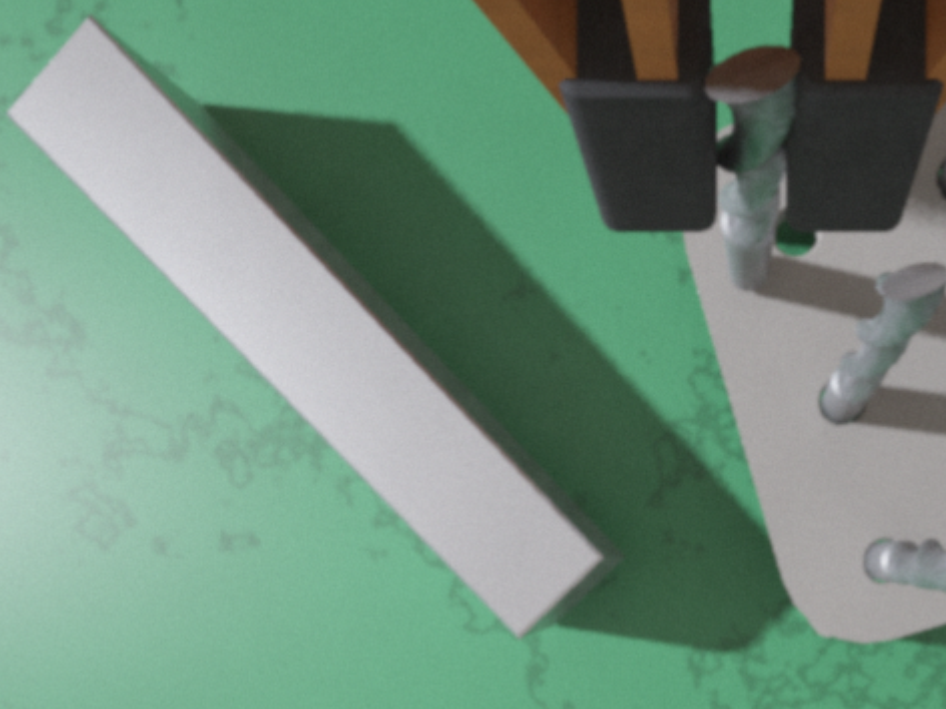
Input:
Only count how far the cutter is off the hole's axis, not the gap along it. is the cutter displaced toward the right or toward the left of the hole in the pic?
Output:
toward the left
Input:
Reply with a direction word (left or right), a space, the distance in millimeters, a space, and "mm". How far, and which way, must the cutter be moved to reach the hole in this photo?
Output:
right 7 mm
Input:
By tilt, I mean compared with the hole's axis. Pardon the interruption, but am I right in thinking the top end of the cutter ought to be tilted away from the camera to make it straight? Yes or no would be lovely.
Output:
Yes
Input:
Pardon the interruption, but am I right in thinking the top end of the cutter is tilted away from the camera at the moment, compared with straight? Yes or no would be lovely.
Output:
No
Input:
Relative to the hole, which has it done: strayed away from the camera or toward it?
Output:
toward
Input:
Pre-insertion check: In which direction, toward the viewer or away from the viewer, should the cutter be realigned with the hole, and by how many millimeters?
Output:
Away from the viewer, 7 mm
